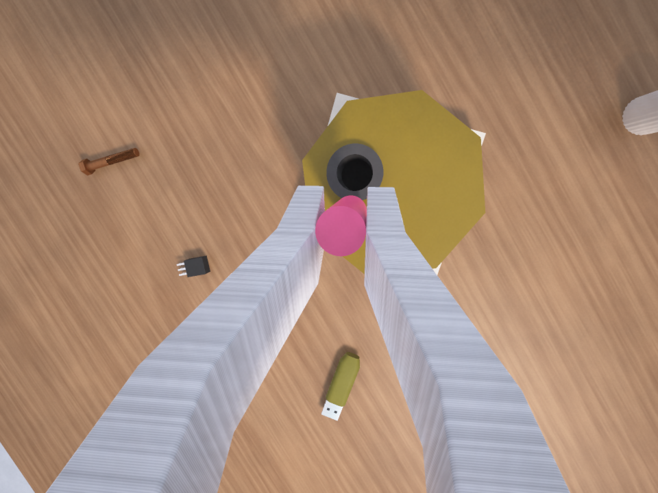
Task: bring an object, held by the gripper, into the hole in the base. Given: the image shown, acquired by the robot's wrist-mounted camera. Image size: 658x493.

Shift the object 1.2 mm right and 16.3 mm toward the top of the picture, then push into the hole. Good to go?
Yes. It's already straight, so go ahead.
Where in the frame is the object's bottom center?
(350, 211)
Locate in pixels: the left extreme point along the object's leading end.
(334, 211)
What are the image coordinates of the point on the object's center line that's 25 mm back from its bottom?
(347, 217)
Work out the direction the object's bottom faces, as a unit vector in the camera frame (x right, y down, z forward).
[0.10, -0.17, 0.98]
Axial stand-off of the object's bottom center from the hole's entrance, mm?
Hard to tell from nearly end-on: about 0 to 10 mm. A look from the side would help.
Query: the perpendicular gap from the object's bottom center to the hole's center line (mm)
16.3
